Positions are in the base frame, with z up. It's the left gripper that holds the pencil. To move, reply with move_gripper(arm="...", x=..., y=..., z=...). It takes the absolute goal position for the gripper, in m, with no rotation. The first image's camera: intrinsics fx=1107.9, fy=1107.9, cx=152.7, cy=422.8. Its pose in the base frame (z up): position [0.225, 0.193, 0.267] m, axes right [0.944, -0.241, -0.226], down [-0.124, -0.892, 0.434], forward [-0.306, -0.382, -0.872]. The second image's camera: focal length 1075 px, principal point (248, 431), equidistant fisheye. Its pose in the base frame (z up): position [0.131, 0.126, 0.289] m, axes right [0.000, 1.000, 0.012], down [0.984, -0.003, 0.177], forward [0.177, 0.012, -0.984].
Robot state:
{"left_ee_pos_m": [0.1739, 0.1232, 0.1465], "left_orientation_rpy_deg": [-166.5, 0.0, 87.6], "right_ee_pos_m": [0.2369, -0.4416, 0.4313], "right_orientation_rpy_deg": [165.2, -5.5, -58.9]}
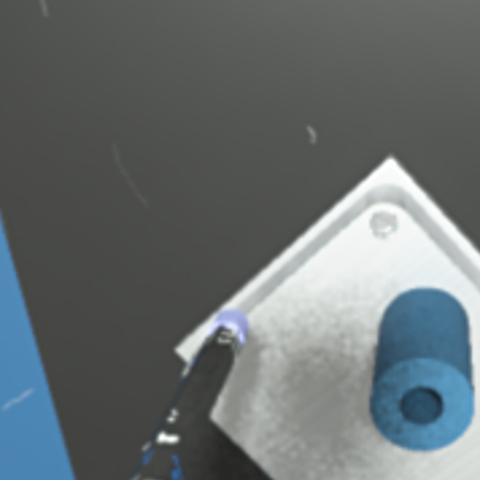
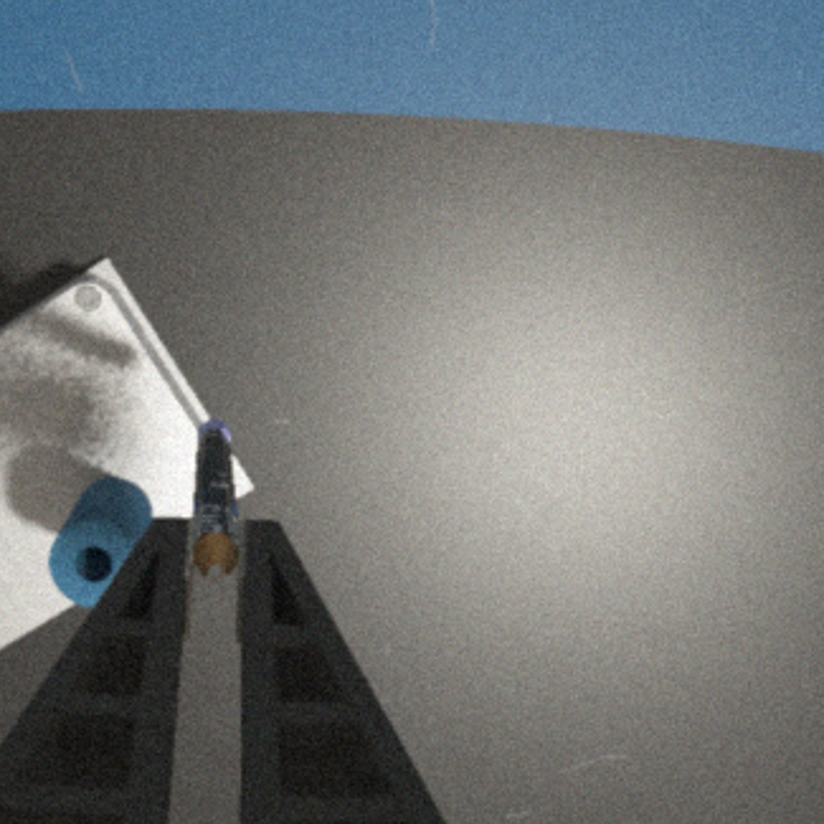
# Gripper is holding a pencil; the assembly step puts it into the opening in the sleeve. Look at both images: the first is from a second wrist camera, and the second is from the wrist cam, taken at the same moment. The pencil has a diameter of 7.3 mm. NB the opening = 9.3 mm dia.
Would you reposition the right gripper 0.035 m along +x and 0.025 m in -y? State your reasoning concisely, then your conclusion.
Now at [0.2369, -0.4416, 0.4313]
Move by [0.0350, -0.0250, 0.0000]
x: 0.2369 + 0.0350 = 0.2719
y: -0.4416 - 0.0250 = -0.4666
z: 0.4313 + 0.0000 = 0.4313
Final answer: move_gripper(arm="right", x=0.2719, y=-0.4666, z=0.4313)

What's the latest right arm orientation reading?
[165.2, -5.5, -58.9]
